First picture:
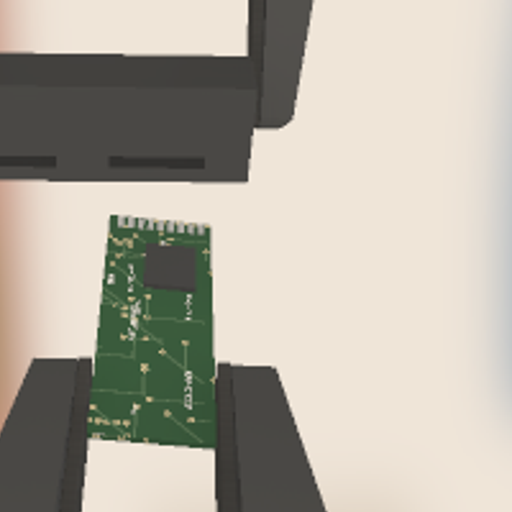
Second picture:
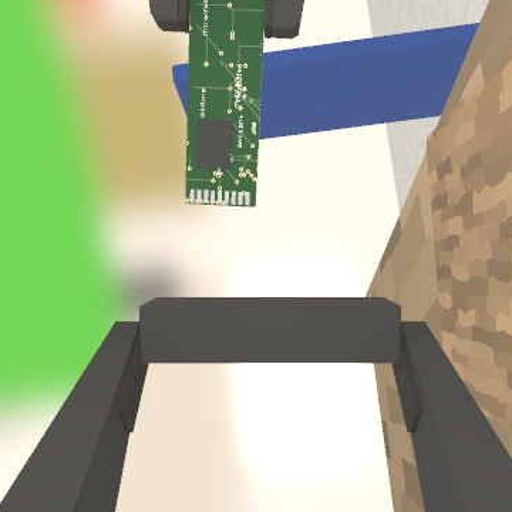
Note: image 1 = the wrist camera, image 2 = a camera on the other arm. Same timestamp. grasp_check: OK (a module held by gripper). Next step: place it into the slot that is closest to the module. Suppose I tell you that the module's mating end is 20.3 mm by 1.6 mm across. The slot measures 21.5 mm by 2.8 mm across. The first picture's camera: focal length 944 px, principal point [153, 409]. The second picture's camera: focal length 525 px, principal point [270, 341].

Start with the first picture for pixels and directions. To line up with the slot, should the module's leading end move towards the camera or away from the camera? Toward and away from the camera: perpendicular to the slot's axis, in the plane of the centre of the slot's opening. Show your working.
The first picture: leading end at [159, 222], slot at [156, 162]
The second picture: leading end at [220, 205], slot at [221, 298]
Let g be the gap along the axis, d the offset away from the first picture's camera, and s the offset to the right in the first picture
s ≈ -0.1 mm
In the first picture it looks 11.7 mm out along the axis: 0.51 g + 0.86 d = 11.7
In the second picture it looks 27.0 mm out along the axis: 0.99 g + 0.11 d = 27.0
Solving: g = 27.6 mm, d = -2.7 mm
Answer: away
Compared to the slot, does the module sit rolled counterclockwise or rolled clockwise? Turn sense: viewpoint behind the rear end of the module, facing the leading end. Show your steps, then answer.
Across its leading end, its midline runs from [109, 217] to [209, 227]
Matched to the slot, that would run from [109, 220] to [210, 224]
So it's rolled about 4° clockwise
Answer: clockwise
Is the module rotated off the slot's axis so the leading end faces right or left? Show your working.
Leading end at [159, 222]
50 mm back along its center line: [153, 394]
If it were straight, that would be at [170, 394]
The difference has a component of 16.7 px left
At about 6.09 px/mm, that's 16.7 / 6.09 = 2.7 mm
Its rear end leans asin(2.7 / 50) = 3° that way, so its leading end points right
Answer: right
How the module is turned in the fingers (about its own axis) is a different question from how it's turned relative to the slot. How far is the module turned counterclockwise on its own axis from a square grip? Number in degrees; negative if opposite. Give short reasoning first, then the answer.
Across its leading end, its midline runs from [109, 217] to [209, 227]
Square in the fingers, that would run from [109, 220] to [210, 224]
So it's rolled about 4° clockwise
Answer: -4
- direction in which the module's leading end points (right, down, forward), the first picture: [0.03, -0.70, 0.71]
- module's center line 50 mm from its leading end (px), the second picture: [227, 15]
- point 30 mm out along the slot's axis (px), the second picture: [220, 196]
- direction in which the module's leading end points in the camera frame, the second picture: [-0.06, 0.98, 0.20]
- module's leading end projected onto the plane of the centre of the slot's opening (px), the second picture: [222, 299]
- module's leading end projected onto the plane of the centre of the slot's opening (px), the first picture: [155, 152]
